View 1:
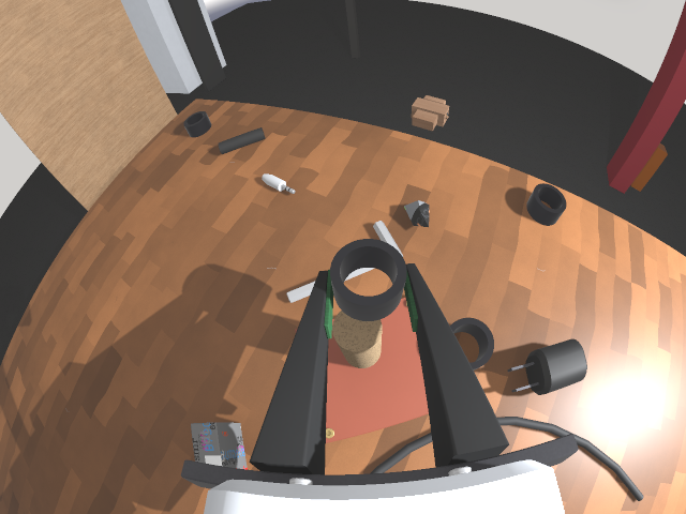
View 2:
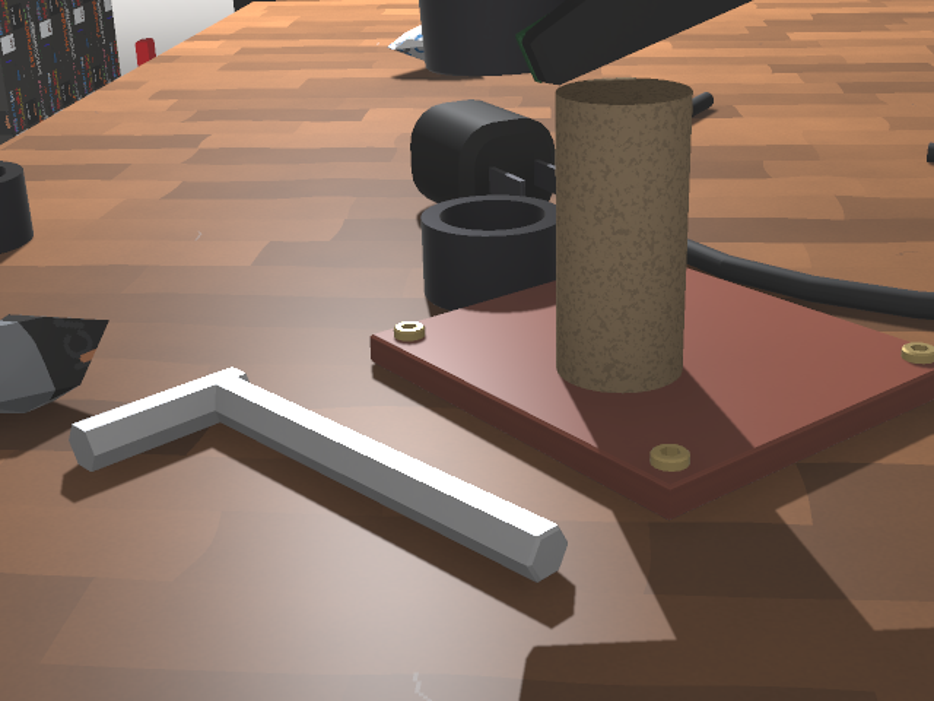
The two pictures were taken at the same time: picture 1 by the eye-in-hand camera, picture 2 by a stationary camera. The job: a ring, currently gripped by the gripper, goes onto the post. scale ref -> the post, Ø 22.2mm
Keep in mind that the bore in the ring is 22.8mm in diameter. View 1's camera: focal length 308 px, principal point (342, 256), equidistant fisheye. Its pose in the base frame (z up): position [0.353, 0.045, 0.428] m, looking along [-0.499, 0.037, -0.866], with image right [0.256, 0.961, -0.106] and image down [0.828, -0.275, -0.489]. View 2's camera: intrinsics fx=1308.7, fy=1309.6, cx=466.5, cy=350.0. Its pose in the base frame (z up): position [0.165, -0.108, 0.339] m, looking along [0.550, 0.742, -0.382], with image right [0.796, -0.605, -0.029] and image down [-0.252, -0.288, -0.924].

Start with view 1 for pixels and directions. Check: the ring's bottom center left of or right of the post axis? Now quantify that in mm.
Right, 7 mm
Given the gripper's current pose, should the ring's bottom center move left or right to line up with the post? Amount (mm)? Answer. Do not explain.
Left, 7 mm
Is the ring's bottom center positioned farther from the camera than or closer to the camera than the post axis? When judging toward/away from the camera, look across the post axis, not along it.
Farther
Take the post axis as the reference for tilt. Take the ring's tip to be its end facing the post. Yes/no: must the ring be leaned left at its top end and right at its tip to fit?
yes
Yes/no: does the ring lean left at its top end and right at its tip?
no
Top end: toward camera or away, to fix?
toward
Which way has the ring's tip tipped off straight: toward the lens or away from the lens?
Toward the lens, by 3°.
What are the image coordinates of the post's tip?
(357, 327)
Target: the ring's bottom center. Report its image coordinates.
(368, 289)
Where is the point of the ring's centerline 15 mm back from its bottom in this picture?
(368, 273)
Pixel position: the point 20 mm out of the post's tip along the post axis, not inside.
(353, 313)
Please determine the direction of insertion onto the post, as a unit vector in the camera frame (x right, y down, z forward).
[0.11, 0.49, 0.87]
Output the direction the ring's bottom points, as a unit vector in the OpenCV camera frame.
[0.06, 0.53, 0.84]
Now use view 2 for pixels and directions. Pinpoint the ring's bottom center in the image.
(520, 58)
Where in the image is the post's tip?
(623, 90)
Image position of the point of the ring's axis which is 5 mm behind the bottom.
(518, 26)
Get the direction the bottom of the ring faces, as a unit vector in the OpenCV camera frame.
[0.09, 0.93, 0.36]
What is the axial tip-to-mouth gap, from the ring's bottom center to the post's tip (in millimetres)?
6 mm
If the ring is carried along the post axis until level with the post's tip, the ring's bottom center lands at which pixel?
(521, 94)
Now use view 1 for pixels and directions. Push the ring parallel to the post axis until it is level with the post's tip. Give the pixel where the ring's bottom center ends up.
(368, 294)
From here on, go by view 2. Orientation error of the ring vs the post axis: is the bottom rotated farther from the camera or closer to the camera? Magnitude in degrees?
Closer, 1 degree
